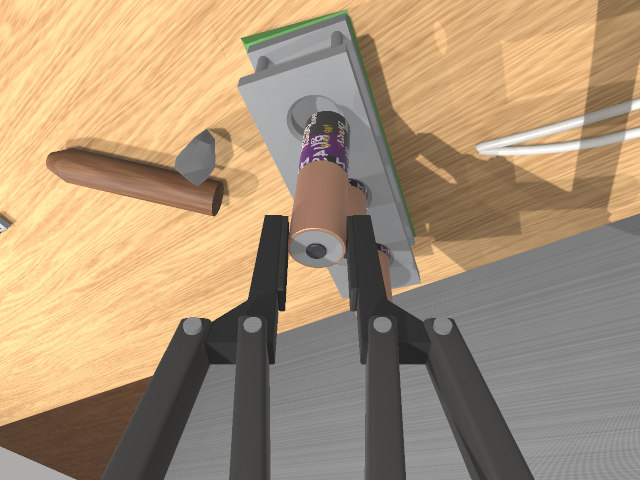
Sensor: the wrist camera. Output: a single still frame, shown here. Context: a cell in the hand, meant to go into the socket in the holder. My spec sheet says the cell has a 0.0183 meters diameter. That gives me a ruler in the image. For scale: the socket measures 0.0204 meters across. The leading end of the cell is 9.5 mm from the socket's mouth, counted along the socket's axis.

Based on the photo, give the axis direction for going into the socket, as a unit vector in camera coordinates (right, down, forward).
[0.03, -0.70, 0.71]

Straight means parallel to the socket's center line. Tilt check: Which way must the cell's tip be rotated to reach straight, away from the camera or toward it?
The tip must be rotated 1.6° away from the camera.

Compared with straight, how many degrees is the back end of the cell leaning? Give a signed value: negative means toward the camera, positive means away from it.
+1.6°

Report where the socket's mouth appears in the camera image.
(315, 121)

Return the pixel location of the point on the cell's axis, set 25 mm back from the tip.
(323, 169)

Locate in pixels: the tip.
(327, 130)

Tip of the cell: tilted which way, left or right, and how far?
1.9° to the right

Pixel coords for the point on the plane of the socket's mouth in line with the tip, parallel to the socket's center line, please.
(327, 117)

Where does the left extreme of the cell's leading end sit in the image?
(304, 128)

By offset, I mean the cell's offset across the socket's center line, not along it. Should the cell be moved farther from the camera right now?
Yes

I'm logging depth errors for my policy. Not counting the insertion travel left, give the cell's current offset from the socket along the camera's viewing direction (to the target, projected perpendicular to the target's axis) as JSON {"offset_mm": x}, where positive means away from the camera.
{"offset_mm": -1.9}

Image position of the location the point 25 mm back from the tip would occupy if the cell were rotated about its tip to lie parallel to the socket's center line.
(326, 168)

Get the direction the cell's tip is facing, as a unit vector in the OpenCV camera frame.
[0.07, -0.72, 0.69]
